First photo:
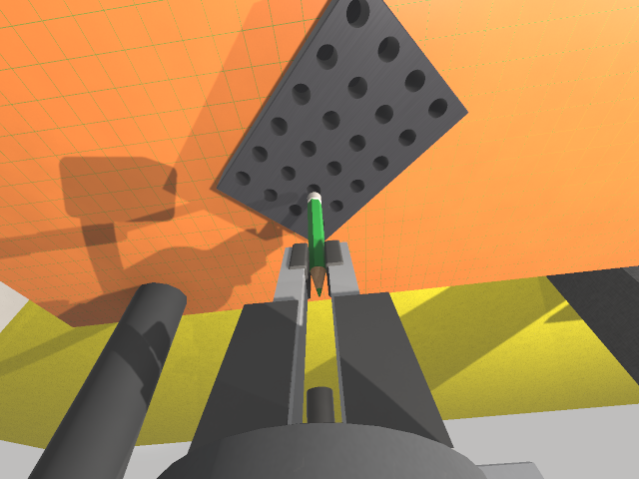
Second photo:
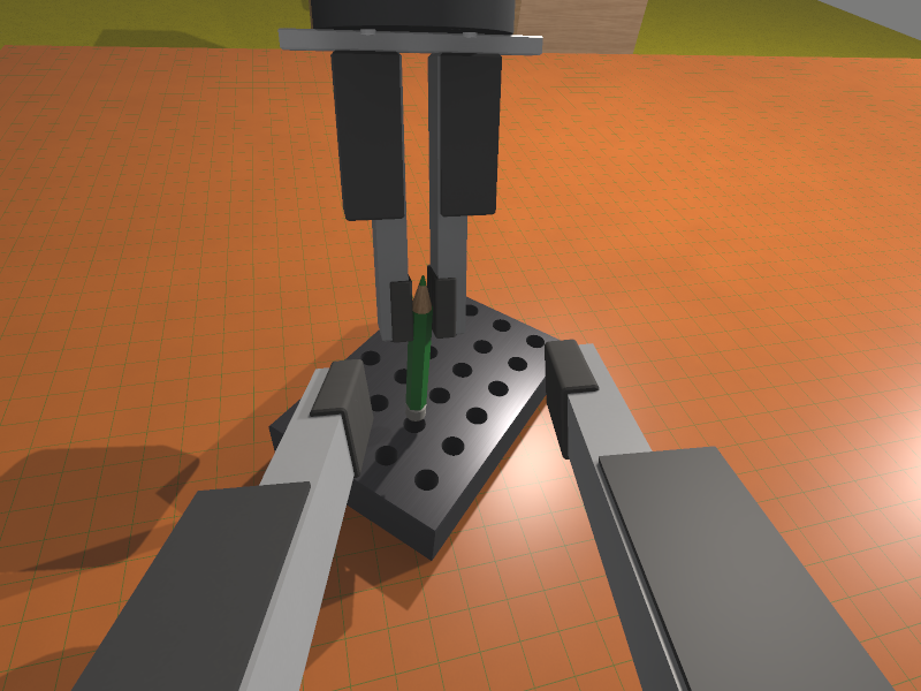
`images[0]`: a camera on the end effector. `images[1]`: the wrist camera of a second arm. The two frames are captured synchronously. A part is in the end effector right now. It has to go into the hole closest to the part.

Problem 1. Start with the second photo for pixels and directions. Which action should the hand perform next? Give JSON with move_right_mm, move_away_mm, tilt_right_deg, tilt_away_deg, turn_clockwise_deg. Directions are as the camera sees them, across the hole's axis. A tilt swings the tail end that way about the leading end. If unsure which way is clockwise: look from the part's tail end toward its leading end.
{"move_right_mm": -0.2, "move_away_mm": 0.2, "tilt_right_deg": 0, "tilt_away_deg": 0, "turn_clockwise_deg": 0}
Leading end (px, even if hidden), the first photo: (314, 197)
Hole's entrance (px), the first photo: (313, 190)
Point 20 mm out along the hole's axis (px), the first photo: (314, 206)
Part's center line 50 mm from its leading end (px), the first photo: (316, 243)
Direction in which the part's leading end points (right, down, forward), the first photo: [-0.05, -0.69, 0.73]
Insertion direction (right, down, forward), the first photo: [-0.05, -0.69, 0.73]
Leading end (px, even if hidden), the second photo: (415, 414)
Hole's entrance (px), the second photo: (414, 423)
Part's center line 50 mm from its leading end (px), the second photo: (419, 345)
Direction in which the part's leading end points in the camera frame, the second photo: [-0.09, 0.71, 0.70]
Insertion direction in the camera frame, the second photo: [-0.09, 0.71, 0.70]
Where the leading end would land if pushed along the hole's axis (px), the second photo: (414, 424)
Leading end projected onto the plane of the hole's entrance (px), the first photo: (313, 191)
